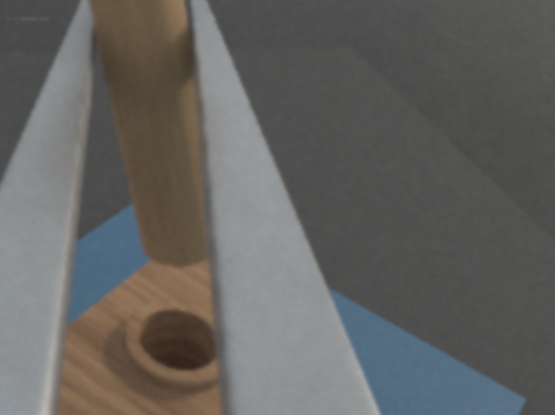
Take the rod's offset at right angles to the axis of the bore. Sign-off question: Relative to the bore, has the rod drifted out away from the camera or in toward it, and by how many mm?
In toward the camera, 2 mm
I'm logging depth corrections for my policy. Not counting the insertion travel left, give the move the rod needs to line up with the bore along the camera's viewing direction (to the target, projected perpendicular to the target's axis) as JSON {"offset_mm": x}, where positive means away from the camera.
{"offset_mm": 2}
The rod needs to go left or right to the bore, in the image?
Right
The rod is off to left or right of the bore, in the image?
Left
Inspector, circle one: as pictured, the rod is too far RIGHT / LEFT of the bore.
Left
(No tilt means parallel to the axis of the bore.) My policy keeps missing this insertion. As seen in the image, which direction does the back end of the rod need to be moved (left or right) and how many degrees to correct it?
Right, 18 degrees
